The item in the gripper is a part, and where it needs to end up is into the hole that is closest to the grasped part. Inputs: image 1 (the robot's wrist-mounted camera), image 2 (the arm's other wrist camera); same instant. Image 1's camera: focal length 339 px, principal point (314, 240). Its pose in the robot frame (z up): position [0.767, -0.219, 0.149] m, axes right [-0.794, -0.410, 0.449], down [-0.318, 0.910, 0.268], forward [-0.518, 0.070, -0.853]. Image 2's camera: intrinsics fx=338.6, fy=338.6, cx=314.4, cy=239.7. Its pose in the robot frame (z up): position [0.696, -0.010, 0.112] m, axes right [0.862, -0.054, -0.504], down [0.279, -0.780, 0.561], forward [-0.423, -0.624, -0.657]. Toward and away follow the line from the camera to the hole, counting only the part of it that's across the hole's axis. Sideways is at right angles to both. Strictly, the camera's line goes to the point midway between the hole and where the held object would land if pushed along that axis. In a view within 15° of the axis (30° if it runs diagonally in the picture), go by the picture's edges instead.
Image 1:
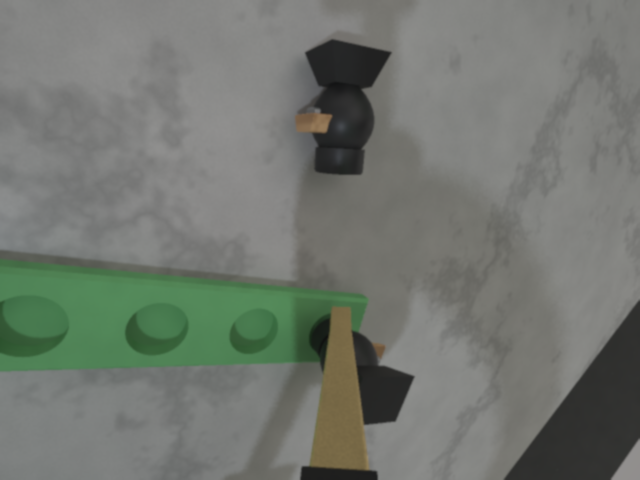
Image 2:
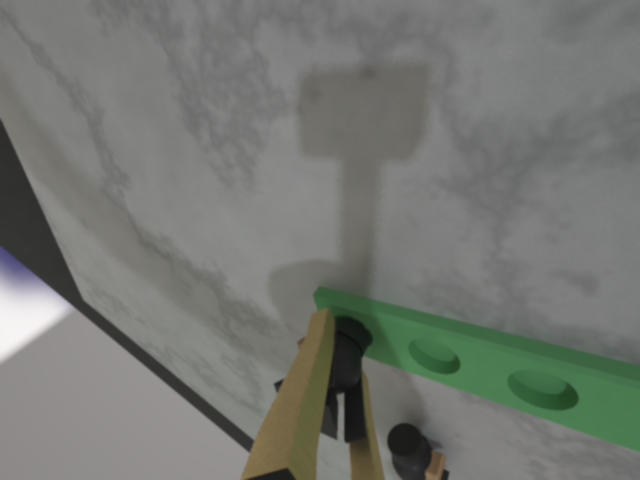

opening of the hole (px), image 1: (328, 333)
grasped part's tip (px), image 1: (329, 334)
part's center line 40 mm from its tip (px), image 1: (368, 385)
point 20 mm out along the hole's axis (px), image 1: (348, 353)
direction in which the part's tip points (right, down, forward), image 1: [-0.40, -0.32, 0.86]
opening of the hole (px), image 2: (352, 331)
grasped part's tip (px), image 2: (351, 332)
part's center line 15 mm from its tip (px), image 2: (339, 352)
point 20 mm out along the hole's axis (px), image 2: (334, 360)
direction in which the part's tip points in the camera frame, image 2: [0.49, -0.51, 0.71]
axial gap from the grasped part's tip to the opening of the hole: 0.9 mm
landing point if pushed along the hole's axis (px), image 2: (352, 330)
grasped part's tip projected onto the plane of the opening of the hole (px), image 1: (328, 333)
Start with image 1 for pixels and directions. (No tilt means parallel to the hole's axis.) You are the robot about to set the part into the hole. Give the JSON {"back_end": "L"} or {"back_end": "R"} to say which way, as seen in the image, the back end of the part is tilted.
{"back_end": "L"}
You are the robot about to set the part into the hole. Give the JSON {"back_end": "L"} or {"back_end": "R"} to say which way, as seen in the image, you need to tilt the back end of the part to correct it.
{"back_end": "R"}
